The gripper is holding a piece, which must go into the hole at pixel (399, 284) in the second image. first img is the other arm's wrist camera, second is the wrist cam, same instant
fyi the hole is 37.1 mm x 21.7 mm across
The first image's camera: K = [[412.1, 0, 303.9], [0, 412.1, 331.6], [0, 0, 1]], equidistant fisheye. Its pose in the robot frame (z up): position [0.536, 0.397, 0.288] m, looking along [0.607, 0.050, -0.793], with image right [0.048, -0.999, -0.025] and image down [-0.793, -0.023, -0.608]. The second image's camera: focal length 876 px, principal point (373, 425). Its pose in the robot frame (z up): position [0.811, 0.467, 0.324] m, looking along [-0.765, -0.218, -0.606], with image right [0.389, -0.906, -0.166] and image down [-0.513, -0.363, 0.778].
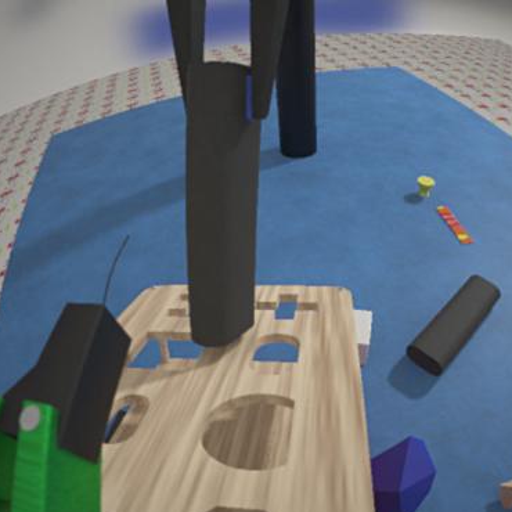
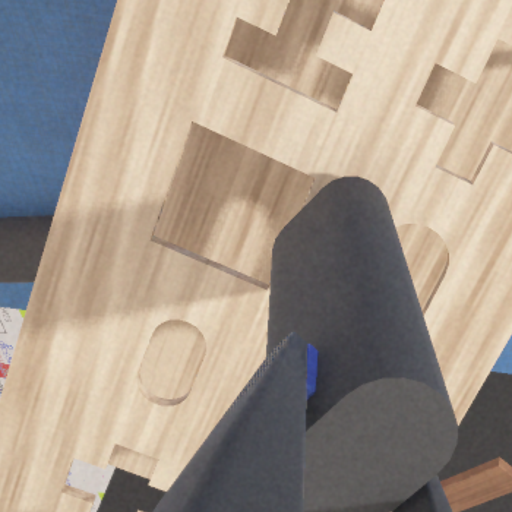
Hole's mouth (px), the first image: (275, 352)
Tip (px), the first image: (223, 328)
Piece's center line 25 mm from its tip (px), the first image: (222, 278)
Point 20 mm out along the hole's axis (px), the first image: (273, 312)
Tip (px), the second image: (330, 235)
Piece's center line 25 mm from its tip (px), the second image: (334, 268)
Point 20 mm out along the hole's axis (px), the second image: (402, 309)
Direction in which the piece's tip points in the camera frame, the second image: [-0.08, -0.51, 0.86]
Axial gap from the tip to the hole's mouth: 7.8 mm
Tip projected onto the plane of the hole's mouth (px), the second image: (331, 227)
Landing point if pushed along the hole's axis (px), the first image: (225, 343)
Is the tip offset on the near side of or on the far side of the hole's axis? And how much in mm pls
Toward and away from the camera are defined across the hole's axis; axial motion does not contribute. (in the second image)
Near side, 17.3 mm
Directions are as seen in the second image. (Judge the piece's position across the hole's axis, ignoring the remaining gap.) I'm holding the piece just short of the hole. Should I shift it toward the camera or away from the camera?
I should shift it away from the camera.
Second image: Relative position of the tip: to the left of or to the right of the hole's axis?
Left
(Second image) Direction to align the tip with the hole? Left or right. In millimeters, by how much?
Right, 19.1 mm
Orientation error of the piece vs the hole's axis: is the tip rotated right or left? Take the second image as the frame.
Left
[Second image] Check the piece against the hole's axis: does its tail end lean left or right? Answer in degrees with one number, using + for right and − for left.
4
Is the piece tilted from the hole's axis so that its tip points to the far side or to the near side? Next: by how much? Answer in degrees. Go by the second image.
Near side, 2 degrees
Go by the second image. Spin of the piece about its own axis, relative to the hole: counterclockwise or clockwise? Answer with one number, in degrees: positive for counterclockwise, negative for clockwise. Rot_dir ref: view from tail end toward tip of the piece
-21
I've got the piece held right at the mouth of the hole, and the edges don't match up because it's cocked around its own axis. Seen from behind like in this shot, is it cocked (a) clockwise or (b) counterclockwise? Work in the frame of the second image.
a
